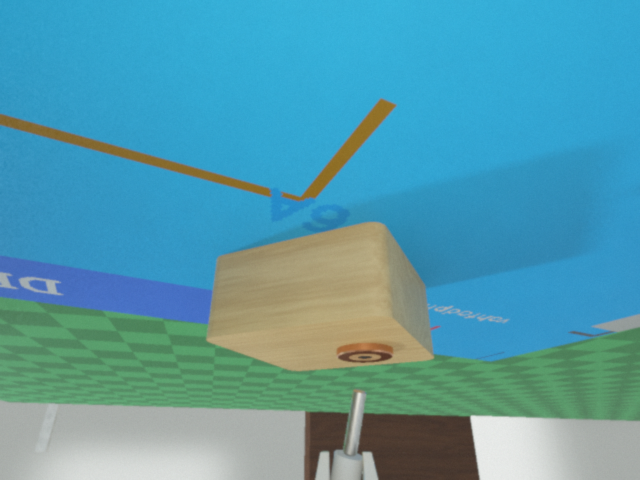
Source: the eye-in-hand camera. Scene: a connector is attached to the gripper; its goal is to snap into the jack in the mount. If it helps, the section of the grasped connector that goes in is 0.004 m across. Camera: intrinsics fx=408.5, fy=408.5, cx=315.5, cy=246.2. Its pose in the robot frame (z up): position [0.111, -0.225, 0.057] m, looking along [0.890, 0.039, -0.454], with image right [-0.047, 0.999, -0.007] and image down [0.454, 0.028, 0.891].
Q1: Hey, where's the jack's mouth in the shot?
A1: [364, 357]
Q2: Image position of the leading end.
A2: [359, 390]
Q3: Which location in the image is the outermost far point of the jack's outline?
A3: [364, 358]
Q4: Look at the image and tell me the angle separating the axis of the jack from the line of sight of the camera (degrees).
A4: 78 degrees
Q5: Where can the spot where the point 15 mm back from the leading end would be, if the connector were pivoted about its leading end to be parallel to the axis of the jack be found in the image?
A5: [362, 446]
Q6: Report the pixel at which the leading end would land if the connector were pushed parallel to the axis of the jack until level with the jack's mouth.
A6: [358, 353]
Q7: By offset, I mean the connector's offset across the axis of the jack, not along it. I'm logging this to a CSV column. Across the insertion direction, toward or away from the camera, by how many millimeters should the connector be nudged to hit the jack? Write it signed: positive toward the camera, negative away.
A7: -6.0
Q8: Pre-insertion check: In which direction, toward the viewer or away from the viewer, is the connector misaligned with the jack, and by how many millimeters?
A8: Toward the viewer, 6.0 mm
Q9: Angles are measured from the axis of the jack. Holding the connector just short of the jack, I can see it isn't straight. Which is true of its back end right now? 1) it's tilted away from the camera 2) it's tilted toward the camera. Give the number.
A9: 1
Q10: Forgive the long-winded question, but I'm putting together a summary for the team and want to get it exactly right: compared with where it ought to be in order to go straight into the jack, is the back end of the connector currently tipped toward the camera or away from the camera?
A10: Away
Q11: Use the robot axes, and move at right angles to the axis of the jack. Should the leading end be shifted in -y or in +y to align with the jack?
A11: +y
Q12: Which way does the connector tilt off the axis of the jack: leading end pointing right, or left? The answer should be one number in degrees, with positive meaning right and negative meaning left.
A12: +12
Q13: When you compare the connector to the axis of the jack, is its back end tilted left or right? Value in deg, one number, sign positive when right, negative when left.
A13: -12
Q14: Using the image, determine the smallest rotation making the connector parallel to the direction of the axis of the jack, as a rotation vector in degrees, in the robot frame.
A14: [-10, -15, 0]
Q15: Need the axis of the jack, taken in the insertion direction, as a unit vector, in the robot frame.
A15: [0.00, 0.00, -1.00]
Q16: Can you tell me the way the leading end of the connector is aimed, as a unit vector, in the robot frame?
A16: [-0.27, 0.17, -0.95]
